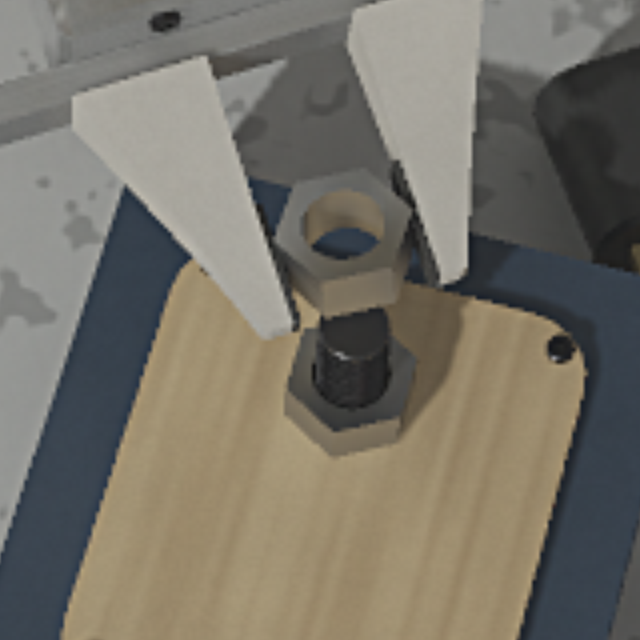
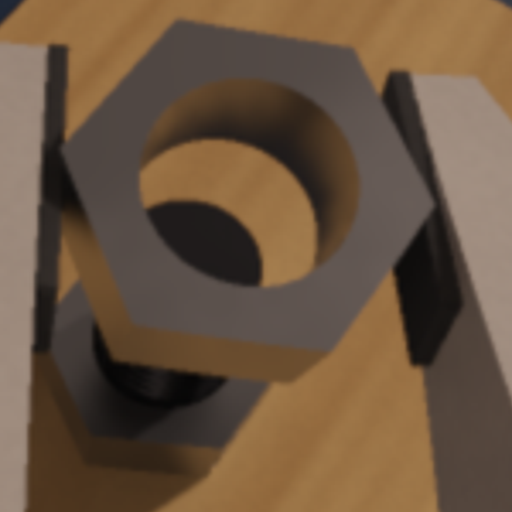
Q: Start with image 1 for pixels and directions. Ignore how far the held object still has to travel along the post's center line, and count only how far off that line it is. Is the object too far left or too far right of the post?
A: left
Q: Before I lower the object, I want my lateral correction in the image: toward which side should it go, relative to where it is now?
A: The right.
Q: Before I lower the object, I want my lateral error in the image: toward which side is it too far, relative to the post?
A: The left.
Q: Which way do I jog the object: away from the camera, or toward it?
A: toward
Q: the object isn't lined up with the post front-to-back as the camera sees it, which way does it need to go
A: forward, toward the camera
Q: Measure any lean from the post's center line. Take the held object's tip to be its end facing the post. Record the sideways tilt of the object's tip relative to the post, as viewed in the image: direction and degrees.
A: Right, 5.4°
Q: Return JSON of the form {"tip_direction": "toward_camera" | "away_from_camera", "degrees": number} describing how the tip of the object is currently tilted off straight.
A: {"tip_direction": "toward_camera", "degrees": 6.5}
